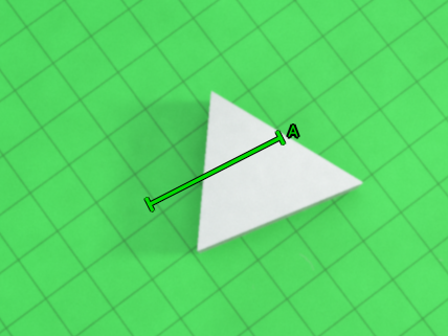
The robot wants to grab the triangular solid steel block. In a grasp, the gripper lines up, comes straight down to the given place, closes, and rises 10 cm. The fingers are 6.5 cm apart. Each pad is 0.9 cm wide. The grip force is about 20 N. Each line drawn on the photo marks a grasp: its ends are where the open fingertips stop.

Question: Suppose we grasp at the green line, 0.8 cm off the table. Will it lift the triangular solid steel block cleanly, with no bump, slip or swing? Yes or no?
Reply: No
